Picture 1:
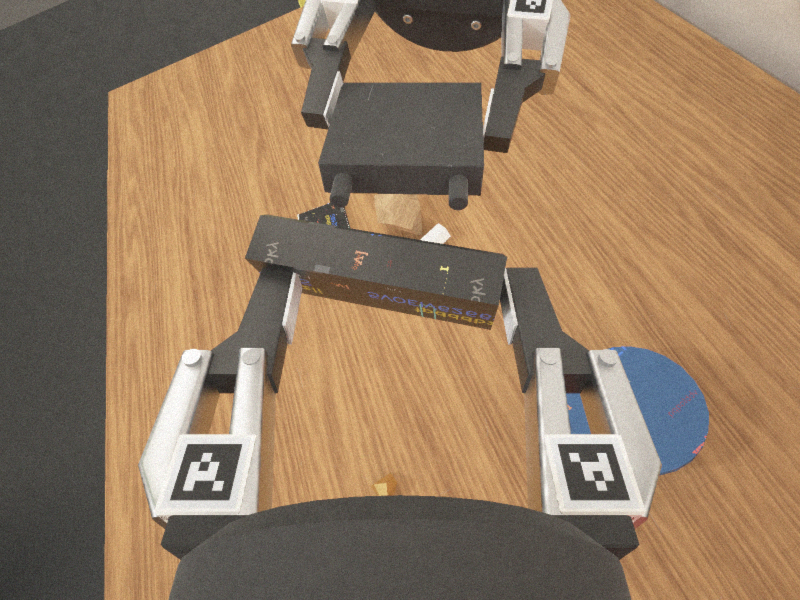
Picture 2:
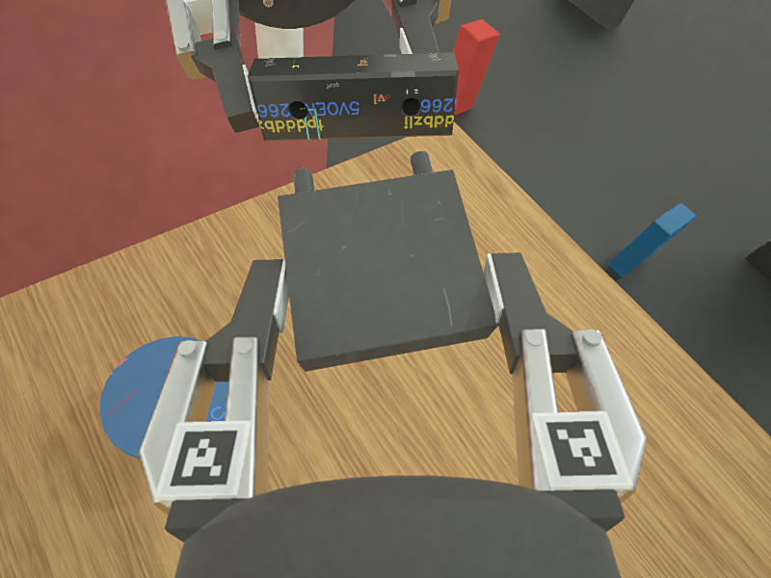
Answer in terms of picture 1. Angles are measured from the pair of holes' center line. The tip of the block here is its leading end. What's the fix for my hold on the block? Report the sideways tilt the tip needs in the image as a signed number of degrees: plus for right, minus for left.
-5°
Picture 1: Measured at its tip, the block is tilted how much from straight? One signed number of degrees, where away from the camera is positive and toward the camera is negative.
-20°
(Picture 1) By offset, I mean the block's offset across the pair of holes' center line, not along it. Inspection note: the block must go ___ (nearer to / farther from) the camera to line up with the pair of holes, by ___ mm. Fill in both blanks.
Nearer to, 9 mm
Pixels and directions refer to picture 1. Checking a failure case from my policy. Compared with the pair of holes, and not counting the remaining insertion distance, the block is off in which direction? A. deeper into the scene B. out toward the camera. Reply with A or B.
A
